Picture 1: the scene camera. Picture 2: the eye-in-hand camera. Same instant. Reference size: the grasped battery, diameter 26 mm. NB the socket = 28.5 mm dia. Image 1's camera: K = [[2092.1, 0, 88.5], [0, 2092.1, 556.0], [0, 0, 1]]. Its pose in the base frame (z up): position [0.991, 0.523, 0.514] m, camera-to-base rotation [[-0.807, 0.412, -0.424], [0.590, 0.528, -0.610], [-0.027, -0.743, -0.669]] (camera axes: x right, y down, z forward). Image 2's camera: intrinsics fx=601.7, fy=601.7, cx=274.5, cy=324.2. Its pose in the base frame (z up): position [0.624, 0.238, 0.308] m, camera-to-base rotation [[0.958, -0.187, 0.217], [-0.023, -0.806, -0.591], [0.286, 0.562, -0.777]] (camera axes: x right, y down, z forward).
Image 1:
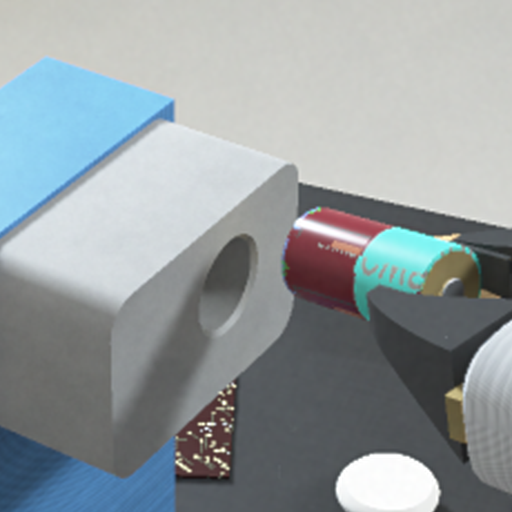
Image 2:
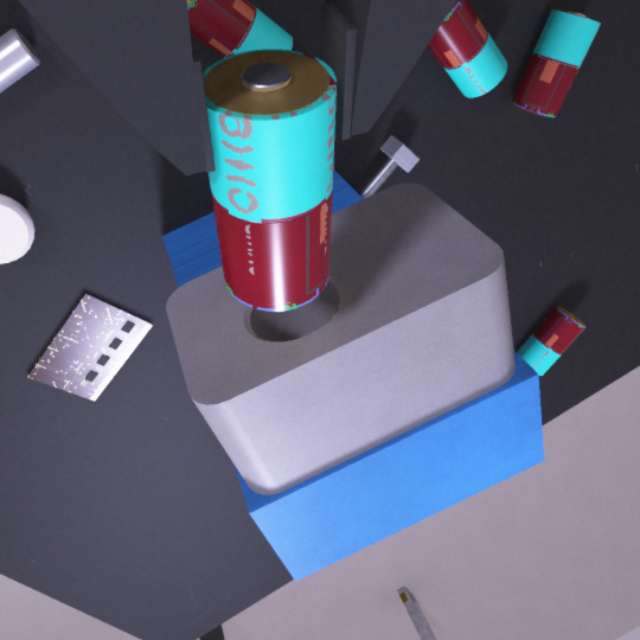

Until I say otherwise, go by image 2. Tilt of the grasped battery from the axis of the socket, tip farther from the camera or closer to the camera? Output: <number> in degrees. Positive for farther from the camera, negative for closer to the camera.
12
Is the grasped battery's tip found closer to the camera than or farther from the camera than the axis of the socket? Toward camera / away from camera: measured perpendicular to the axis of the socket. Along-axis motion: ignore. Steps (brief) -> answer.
Image 2: tip at (276, 273), socket at (292, 304)
Image 1: tip at (313, 253), socket at (228, 286)
Let g be the gap along the axis, d the offset away from image 2's camera, and s the offset to the right in image 2
s ≈ -0.7 mm
In image 2 it looks 8.5 mm out along the axis: 0.79 g + 0.61 d = 8.5
In image 1 it looks -16.6 mm across the axis (down is positive): 0.82 d + 0.57 s = -16.6
Solving: g = 26.0 mm, d = -19.8 mm
=> closer
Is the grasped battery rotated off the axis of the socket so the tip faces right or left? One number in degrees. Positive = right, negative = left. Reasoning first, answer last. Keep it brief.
Tip at (276, 273)
50 mm back along its center line: (266, 80)
If it were straight, that would be at (194, 78)
The difference has a component of 63.5 px right
At about 5.28 px/mm, that's 63.5 / 5.28 = 12.0 mm
Its rear end leans asin(12.0 / 50) = 14° that way, so its tip points left
=> -14
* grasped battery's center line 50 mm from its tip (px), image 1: (449, 294)
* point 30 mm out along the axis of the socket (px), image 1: (318, 319)
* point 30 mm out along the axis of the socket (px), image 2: (258, 222)
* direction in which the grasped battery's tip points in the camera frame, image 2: [0.04, 0.65, 0.76]
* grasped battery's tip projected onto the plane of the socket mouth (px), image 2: (307, 345)
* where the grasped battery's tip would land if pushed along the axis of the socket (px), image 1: (234, 225)
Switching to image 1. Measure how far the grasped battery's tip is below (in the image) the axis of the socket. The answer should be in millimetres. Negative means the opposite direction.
-16.8
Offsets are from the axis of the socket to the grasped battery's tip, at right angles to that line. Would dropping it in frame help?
Yes
